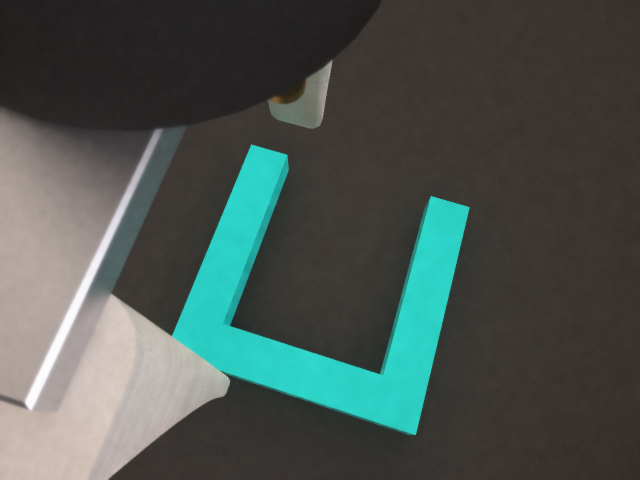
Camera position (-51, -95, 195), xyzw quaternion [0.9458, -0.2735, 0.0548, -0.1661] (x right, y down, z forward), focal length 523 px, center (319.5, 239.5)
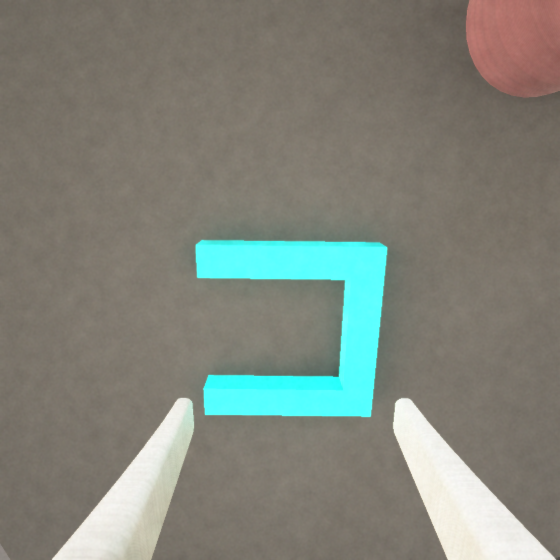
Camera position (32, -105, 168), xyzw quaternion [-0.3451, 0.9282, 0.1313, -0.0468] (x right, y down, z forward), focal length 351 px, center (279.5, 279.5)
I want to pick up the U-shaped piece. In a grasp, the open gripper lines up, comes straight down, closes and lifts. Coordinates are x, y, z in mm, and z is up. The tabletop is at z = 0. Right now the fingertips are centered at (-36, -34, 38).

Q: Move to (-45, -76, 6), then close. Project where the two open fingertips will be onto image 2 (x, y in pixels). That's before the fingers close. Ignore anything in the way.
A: (273, 330) and (447, 330)

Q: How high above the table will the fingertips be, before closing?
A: 6 mm

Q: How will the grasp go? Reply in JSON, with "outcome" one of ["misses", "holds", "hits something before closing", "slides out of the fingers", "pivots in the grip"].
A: {"outcome": "holds"}

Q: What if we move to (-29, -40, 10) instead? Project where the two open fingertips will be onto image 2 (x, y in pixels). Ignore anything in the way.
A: (203, 363) and (376, 363)

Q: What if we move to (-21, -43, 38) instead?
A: (177, 381) and (385, 381)

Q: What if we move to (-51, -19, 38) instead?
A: (200, 456) and (394, 456)
